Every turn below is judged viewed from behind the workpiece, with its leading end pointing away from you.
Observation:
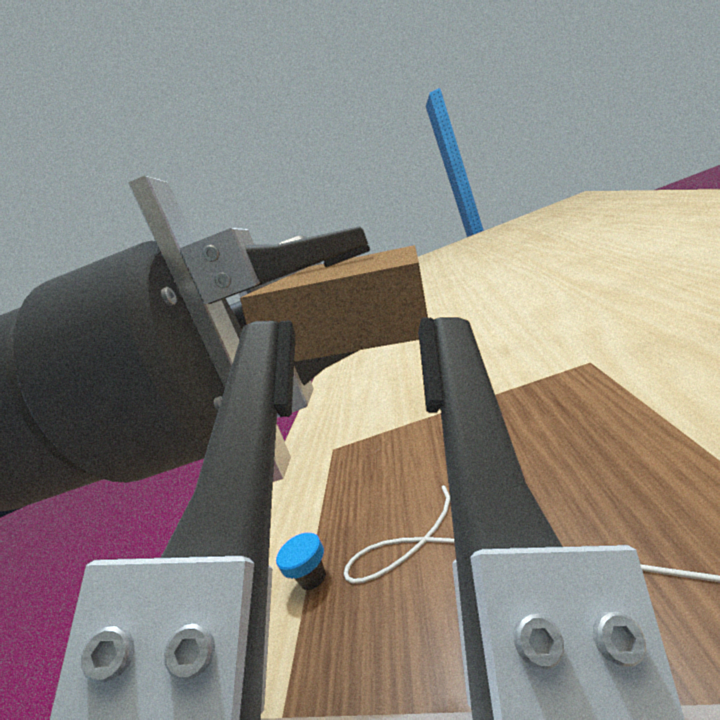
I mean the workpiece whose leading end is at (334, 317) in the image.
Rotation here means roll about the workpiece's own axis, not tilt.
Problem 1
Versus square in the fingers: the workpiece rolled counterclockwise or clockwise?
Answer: Counterclockwise

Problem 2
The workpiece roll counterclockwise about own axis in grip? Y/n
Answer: Yes
